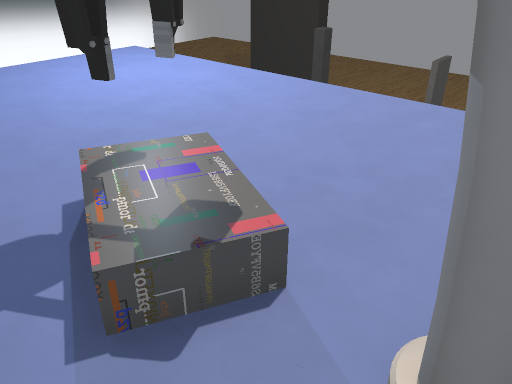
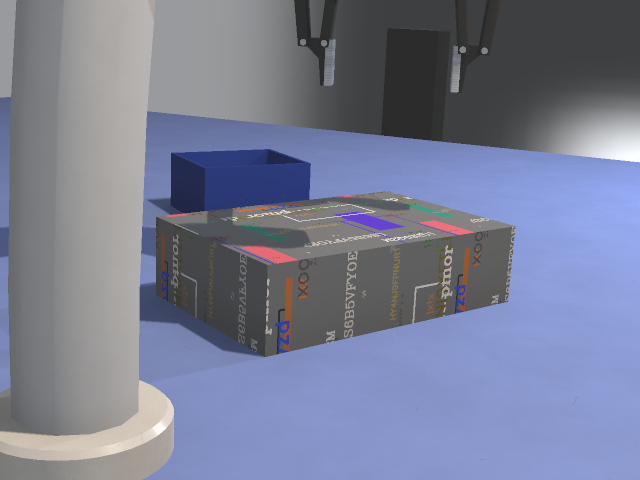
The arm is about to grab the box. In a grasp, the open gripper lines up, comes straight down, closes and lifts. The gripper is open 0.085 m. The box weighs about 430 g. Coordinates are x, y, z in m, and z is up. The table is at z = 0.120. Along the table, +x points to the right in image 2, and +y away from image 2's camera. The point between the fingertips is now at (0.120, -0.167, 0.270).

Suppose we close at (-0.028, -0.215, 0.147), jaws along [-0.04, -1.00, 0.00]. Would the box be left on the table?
Yes.
